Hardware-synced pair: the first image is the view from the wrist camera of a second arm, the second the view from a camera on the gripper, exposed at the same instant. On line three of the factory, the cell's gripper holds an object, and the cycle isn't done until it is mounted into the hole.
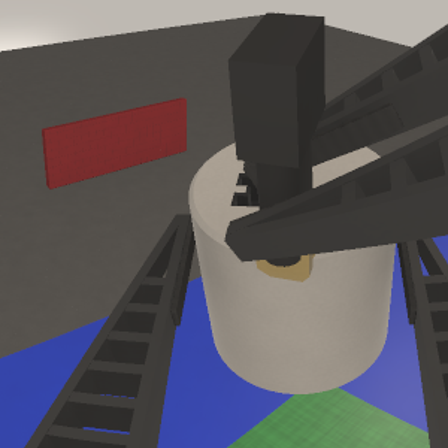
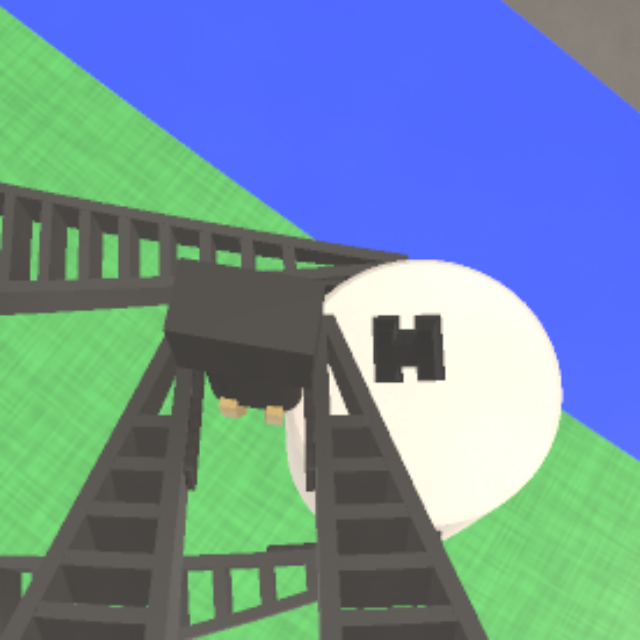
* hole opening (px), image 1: [261, 189]
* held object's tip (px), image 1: [290, 268]
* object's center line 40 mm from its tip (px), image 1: [280, 47]
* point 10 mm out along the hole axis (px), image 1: [258, 147]
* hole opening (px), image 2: [408, 348]
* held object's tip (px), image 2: [258, 398]
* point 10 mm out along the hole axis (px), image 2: [416, 327]
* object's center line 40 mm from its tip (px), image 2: [245, 310]
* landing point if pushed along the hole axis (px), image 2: [258, 399]
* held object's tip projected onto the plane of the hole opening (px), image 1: [290, 272]

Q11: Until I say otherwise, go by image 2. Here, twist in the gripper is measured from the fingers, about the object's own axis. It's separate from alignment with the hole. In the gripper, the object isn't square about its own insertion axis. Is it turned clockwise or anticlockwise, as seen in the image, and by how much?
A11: clockwise, 10°

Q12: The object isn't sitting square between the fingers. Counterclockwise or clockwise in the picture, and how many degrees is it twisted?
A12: Clockwise, 10°

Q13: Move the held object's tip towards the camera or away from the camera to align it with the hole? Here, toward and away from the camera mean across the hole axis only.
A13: away

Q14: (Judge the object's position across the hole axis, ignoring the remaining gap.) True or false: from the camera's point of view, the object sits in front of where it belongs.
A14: True

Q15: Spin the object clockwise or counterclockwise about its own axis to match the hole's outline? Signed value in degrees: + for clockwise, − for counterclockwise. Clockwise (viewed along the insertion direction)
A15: -10

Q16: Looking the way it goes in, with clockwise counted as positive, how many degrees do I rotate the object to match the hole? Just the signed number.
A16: -10

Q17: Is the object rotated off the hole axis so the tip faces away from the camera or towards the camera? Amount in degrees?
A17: 0°
